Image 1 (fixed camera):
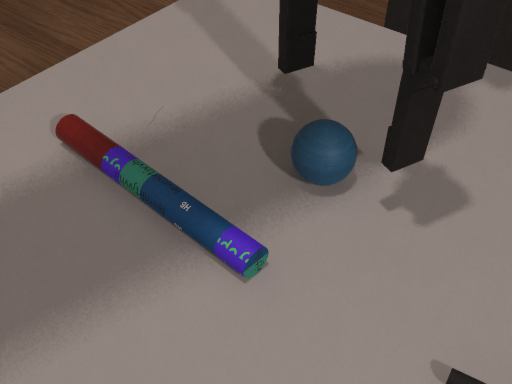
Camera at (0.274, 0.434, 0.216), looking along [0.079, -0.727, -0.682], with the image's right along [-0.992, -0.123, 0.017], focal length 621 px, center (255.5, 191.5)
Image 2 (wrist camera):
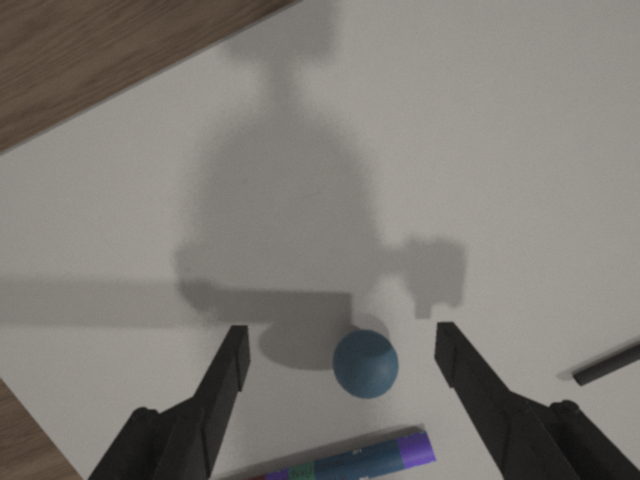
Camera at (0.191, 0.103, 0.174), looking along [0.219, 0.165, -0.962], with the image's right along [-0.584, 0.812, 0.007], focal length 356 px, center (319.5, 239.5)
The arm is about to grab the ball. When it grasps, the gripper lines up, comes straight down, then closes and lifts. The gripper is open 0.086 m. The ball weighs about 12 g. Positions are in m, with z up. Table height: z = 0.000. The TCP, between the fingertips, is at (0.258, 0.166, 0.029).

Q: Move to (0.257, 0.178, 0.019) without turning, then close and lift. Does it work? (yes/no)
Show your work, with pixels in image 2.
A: Open fingertips: (275, 344) and (450, 341)
Their height above the table: 0.019 m
Way in: clear.
The fingers overlap it by 0.013 m from their tips.
Width at the pads: 0.030 m
Once gripped, the pads press on it about 20° from head-on.
Weight: about 12 g
Center of mass: (365, 363), 0.010 m horizontally from the middle of where it's gripped
The pads can hold that.
Answer: yes

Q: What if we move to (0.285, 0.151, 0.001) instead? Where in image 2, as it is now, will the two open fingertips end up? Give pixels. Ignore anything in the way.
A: (210, 336) and (367, 333)
